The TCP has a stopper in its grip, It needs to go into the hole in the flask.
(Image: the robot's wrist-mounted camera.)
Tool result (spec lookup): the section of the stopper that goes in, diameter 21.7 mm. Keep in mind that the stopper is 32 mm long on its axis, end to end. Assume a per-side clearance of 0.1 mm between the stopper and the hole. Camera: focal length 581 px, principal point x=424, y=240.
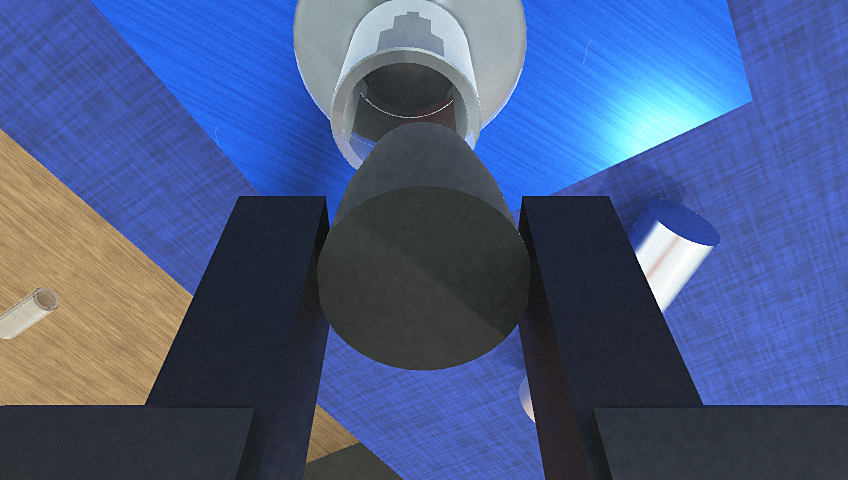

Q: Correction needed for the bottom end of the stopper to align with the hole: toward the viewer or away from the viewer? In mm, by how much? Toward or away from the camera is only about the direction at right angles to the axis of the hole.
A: 1.3 mm toward

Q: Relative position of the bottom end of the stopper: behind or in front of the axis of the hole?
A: Behind

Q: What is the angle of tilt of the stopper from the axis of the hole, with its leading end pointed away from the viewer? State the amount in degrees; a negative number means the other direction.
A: +8

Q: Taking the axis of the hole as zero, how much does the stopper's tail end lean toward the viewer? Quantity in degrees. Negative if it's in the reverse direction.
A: +8

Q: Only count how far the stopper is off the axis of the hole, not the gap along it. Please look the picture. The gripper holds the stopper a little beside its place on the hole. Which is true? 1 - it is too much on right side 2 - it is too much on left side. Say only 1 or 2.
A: 1

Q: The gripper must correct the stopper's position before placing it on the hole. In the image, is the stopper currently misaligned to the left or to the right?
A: To the right

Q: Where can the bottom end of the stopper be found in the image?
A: x=421, y=176

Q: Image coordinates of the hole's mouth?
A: x=405, y=123

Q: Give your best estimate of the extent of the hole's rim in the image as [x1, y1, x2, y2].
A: [343, 62, 467, 177]

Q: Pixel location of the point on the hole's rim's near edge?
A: x=407, y=62

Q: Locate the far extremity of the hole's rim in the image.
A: x=404, y=177

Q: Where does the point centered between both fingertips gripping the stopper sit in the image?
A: x=423, y=237

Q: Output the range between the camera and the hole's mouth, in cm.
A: 10.5 cm

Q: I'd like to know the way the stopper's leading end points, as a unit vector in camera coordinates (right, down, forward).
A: [-0.01, -0.46, 0.89]

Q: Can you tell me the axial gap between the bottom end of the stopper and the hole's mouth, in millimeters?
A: 16.5

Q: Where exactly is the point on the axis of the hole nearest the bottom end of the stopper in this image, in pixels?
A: x=403, y=169

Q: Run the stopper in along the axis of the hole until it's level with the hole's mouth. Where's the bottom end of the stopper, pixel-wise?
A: x=422, y=130
